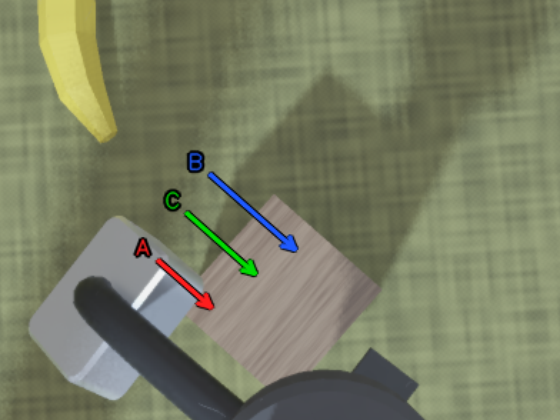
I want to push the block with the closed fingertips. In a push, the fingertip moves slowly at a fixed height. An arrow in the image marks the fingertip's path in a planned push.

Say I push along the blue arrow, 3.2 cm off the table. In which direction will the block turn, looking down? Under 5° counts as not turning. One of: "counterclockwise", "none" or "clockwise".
clockwise
